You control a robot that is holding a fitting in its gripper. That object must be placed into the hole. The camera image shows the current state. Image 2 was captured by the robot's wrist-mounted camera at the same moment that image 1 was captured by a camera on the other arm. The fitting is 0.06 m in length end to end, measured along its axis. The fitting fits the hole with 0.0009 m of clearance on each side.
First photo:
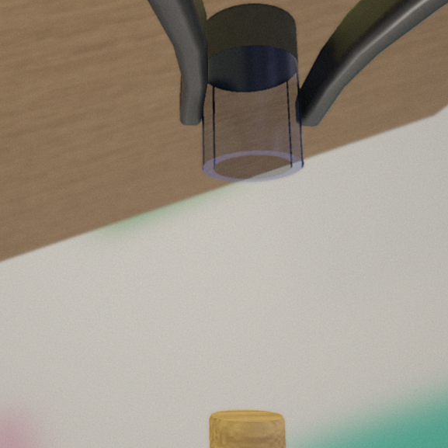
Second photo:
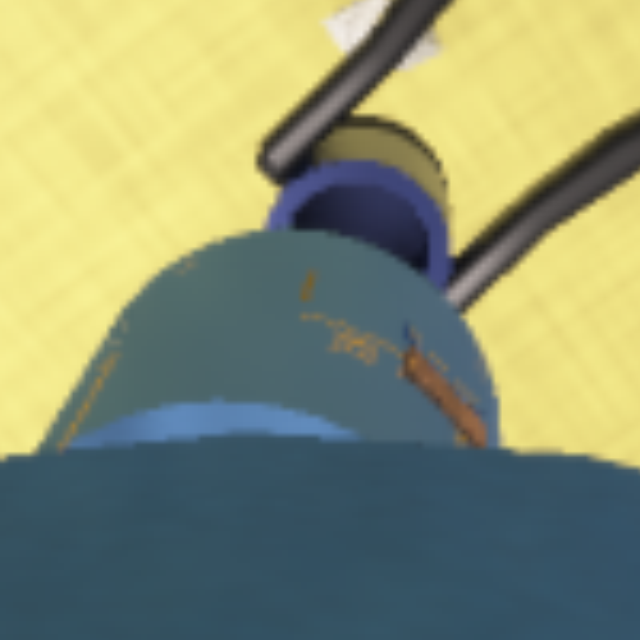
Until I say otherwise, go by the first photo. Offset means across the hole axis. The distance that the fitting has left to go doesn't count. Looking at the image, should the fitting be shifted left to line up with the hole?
No
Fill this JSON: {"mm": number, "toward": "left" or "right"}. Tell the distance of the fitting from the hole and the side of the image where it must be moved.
{"mm": 2.6, "toward": "right"}
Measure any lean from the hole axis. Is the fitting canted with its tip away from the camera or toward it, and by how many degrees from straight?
Tip toward the camera, 1.7°
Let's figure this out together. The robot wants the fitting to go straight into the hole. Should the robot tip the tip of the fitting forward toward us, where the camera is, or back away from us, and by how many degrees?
Back away from us, 1.7 degrees.
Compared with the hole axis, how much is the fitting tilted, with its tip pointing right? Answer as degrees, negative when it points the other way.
0.1
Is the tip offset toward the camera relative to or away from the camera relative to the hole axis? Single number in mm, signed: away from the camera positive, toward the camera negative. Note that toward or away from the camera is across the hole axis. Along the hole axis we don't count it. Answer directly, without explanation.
0.0
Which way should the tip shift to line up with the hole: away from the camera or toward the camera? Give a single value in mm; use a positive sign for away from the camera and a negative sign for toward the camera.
0.0
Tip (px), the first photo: [246, 415]
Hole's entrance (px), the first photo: [252, 167]
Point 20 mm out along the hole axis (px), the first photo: [256, 269]
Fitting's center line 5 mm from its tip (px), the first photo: [247, 445]
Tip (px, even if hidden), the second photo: [310, 355]
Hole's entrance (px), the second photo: [355, 254]
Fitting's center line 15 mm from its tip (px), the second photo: [296, 412]
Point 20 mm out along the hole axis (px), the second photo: [348, 299]
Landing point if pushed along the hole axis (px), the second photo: [335, 239]
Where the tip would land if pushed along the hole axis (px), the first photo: [239, 168]
